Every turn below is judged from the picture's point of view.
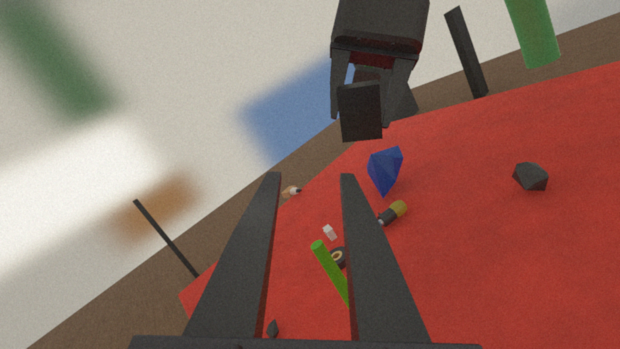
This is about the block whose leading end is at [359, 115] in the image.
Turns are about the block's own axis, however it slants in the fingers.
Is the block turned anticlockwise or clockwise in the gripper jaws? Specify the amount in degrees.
17.2° anticlockwise
